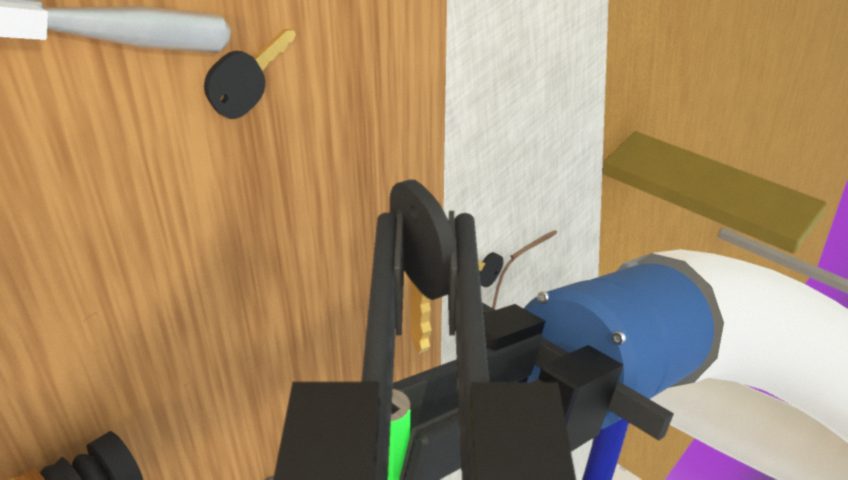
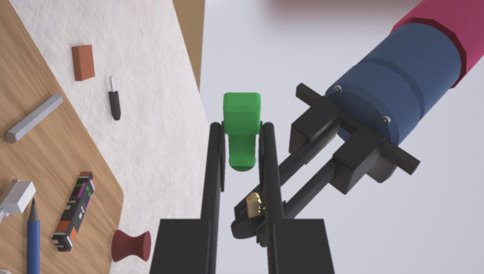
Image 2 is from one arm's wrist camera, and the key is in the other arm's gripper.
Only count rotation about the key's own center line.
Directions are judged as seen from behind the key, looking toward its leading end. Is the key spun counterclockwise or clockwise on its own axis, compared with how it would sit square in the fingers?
Counterclockwise

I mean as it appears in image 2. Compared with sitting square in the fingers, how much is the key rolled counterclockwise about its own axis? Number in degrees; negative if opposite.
-29
